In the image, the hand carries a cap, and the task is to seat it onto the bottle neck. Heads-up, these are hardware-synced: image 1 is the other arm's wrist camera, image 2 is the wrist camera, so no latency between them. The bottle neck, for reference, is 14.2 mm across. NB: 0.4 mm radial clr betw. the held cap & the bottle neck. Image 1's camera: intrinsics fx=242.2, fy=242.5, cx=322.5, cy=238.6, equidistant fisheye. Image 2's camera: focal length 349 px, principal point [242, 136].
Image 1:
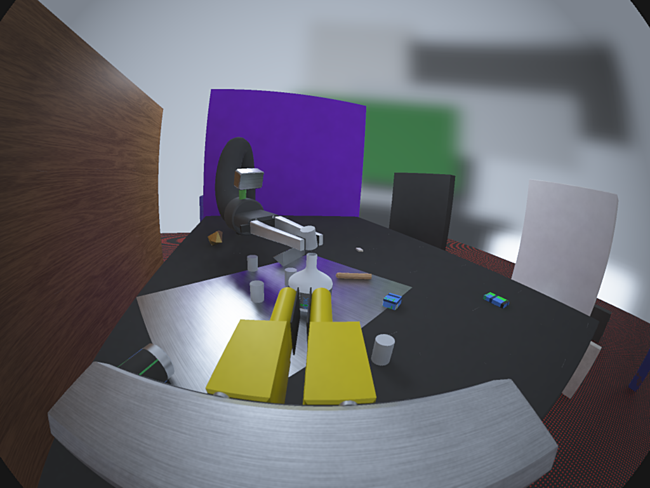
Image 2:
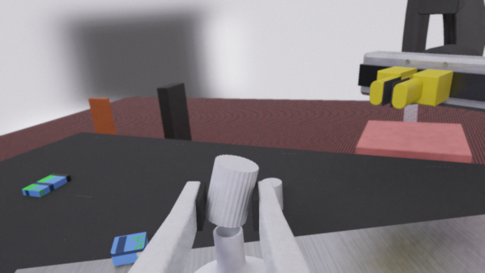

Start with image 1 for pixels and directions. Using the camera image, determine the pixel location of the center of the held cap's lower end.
[310, 246]
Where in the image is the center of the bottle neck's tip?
[311, 254]
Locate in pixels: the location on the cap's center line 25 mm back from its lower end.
[307, 229]
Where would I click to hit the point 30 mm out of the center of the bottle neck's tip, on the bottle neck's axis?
[313, 232]
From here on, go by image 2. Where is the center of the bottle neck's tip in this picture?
[227, 230]
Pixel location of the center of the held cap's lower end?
[225, 216]
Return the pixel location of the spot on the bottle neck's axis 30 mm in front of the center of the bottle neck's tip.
[221, 172]
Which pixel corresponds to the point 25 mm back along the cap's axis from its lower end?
[236, 166]
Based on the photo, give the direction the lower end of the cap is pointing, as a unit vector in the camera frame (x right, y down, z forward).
[-0.22, 0.94, 0.26]
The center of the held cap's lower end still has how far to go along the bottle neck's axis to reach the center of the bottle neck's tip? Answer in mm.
10.0 mm
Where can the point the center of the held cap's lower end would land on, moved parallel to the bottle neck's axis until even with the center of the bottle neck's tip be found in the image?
[227, 234]
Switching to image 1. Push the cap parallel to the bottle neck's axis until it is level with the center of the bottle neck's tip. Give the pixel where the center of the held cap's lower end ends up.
[310, 253]
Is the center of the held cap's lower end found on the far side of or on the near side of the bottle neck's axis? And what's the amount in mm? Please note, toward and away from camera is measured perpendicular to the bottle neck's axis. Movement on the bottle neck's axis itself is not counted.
far side, 3.1 mm
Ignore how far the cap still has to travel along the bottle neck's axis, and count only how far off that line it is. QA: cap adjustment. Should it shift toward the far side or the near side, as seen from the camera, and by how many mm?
Near side, 3.1 mm
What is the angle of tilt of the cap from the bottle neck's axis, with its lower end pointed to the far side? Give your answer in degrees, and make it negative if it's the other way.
13.5
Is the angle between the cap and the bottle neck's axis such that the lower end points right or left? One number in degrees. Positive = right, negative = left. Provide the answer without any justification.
11.0
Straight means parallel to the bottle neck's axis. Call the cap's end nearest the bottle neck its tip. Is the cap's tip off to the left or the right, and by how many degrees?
The right, 11.0°
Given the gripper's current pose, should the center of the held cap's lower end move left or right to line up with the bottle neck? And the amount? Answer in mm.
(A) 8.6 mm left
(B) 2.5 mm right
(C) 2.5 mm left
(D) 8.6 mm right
B
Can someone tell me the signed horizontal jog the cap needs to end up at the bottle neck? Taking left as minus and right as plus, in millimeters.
+2.5 mm
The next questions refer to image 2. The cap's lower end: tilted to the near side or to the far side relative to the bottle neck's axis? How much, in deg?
near side, 0.7°
